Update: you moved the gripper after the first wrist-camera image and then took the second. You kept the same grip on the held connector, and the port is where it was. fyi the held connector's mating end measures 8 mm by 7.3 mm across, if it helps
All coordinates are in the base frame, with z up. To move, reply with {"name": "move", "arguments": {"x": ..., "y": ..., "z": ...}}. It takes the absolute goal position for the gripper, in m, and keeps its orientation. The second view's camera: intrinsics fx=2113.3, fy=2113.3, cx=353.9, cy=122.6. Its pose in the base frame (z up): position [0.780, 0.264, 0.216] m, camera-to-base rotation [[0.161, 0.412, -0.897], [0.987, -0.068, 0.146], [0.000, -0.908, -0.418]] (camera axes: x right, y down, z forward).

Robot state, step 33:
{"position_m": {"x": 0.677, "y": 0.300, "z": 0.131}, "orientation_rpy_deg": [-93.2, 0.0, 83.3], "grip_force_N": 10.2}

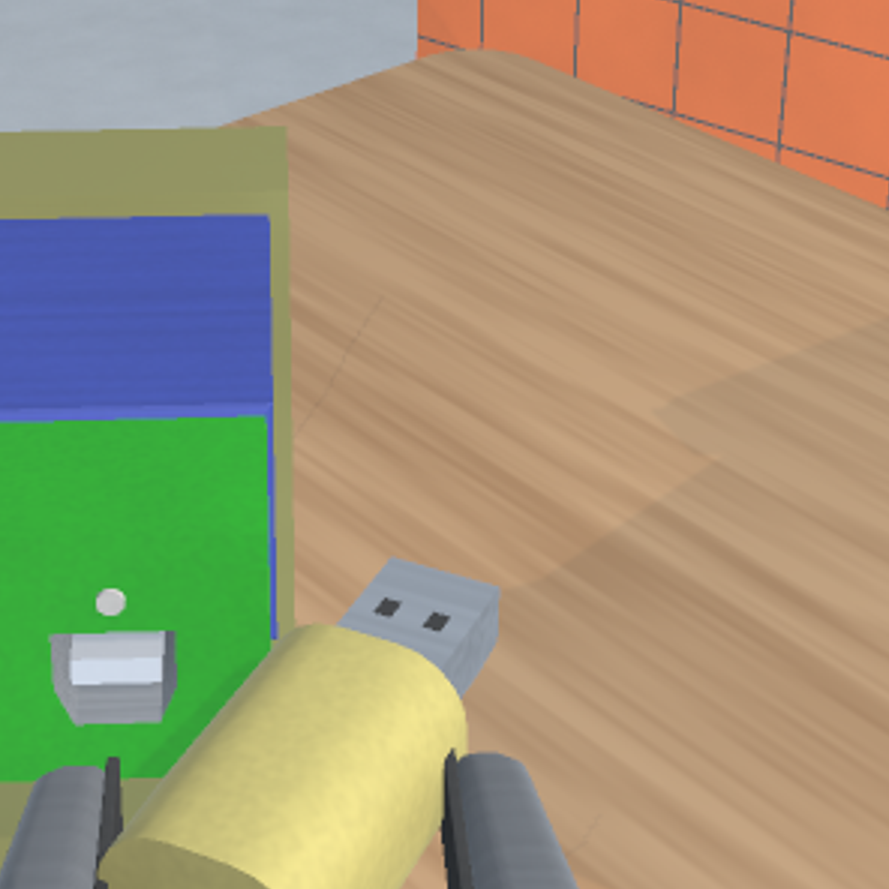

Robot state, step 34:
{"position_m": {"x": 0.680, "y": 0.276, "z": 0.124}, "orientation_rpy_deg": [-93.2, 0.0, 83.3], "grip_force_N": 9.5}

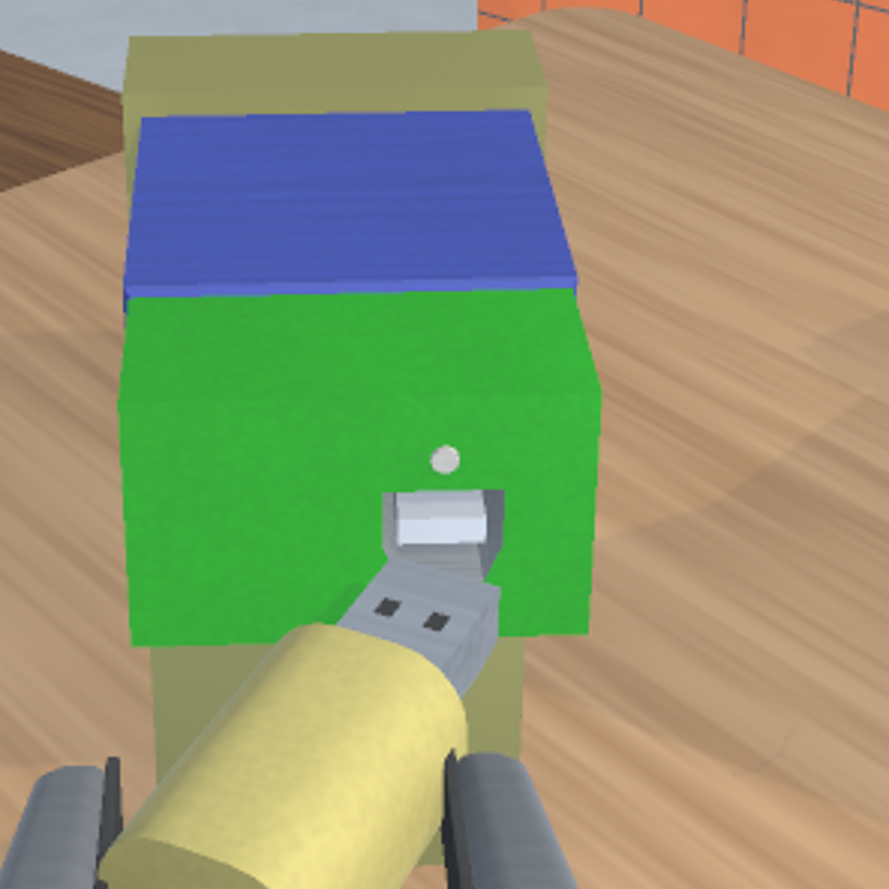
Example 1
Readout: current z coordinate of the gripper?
0.124 m
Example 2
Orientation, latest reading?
[-93.2, 0.0, 83.3]
